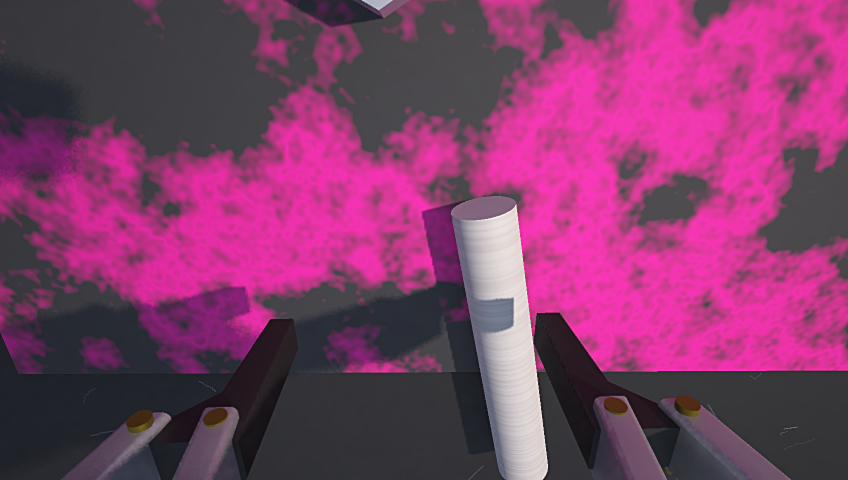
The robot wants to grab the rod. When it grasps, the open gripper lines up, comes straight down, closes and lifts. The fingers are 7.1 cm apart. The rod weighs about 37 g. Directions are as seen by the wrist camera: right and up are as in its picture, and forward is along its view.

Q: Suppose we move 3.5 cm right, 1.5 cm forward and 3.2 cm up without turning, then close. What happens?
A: It's held firmly, and lifts cleanly.

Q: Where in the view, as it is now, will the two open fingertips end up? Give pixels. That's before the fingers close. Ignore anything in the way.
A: (414, 227) and (627, 223)

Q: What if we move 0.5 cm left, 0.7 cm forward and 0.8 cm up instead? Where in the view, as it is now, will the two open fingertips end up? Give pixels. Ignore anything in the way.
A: (285, 305) and (511, 299)

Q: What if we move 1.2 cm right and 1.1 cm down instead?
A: (335, 371) and (573, 365)

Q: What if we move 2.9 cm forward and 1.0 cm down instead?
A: (319, 343) and (514, 339)

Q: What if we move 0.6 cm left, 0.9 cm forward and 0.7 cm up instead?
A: (286, 304) and (508, 299)
